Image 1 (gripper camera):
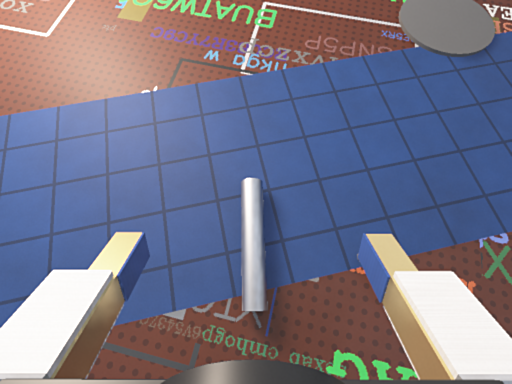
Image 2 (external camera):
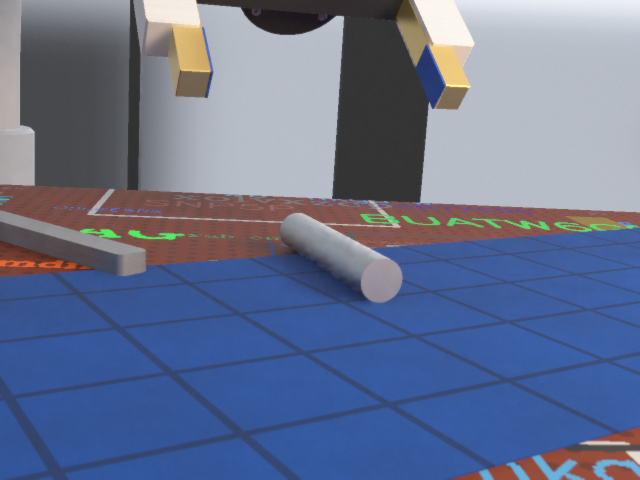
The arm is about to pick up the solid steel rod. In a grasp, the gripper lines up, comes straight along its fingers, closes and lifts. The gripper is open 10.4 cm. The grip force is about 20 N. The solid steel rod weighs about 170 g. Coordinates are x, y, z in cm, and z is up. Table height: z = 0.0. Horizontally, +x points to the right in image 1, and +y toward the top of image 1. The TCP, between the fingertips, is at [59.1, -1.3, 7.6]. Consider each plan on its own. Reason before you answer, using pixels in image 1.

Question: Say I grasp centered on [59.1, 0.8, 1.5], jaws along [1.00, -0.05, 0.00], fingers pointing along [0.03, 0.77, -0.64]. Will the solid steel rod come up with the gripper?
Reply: Open fingertips: [182, 229] and [325, 235]
Their height above the table: 1.5 cm
Way in: clear.
The fingers overlap it by 1.3 cm from their tips.
Width at the pads: 1.6 cm
Once gripped, the pads press on it about 5° from head-on.
Weight: about 170 g
Center of mass: [253, 241]
The pads can hold that.
Answer: Yes.

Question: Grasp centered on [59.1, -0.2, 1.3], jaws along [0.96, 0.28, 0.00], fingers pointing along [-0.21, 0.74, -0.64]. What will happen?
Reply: Open fingertips: [182, 266] and [321, 226]
Their height above the table: 1.3 cm
Way in: clear.
The fingers overlap it by 1.5 cm from their tips.
Width at the pads: 1.8 cm
Once gripped, the pads press on it about 20° from head-on.
Weight: about 170 g
Center of mass: [253, 241]
The pads can hold that.
Answer: It's held firmly, and lifts cleanly.

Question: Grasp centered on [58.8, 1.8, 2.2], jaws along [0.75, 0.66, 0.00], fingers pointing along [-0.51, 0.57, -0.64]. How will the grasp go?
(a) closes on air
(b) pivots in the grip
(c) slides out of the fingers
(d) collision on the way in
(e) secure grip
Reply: Open fingertips: [191, 265] and [301, 172]
Their height above the table: 2.2 cm
Way in: clear.
The fingers overlap it by 0.1 cm from their tips.
They meet a corner or a slope.
That's too steep for friction to hold.
Answer: c
